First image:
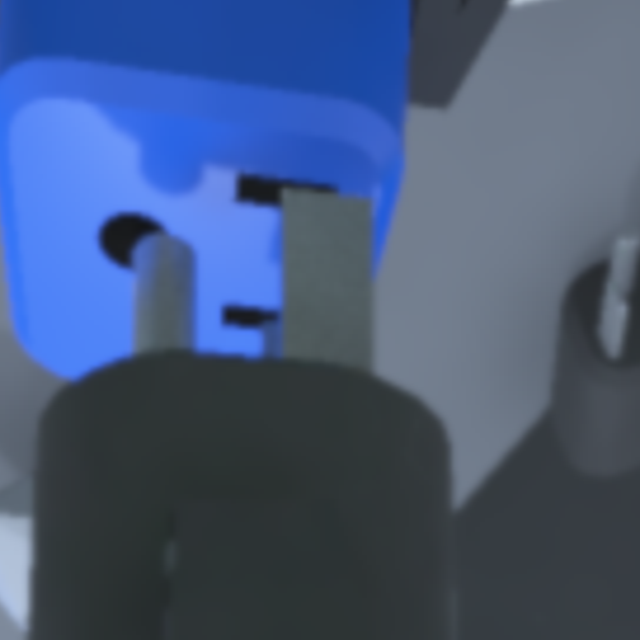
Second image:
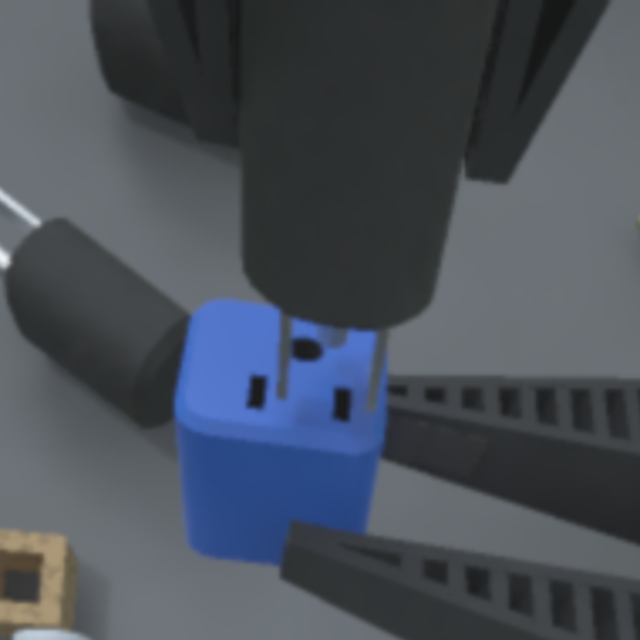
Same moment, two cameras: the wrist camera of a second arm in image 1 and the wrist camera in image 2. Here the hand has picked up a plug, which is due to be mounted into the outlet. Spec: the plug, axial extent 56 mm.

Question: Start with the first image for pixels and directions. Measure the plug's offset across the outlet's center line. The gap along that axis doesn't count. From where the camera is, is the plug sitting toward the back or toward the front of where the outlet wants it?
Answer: front

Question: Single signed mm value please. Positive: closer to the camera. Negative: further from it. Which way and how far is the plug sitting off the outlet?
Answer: 4

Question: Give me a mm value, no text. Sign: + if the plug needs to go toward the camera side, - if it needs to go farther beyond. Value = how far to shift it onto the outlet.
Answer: -4

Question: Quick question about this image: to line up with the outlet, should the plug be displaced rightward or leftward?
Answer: It should be displaced leftward.

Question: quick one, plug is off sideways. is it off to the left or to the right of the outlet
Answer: to the right

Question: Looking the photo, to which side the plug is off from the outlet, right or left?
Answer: Right

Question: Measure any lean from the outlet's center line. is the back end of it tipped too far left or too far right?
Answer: right

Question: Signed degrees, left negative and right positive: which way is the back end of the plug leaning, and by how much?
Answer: +2.3°

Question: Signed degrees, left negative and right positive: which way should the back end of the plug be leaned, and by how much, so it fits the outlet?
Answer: -2.3°
